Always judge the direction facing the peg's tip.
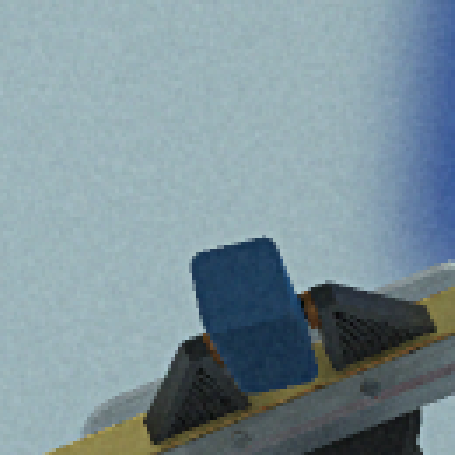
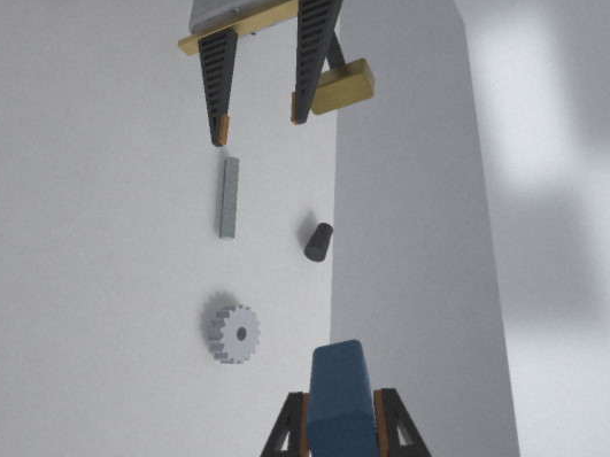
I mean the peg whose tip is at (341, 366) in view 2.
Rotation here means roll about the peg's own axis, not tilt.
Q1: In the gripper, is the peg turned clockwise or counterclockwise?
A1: Clockwise
